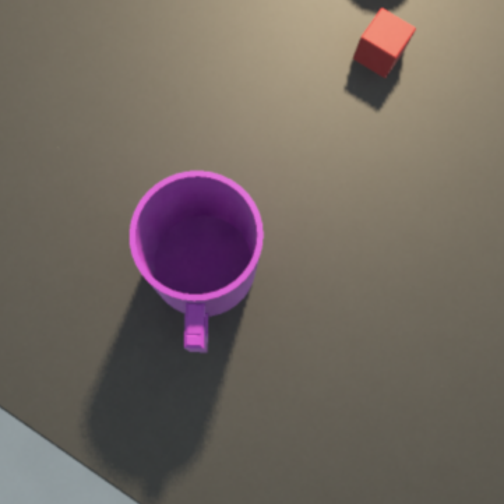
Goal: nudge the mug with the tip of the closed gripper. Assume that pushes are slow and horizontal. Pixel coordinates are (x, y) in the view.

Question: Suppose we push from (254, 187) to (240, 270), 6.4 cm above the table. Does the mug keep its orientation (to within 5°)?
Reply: No
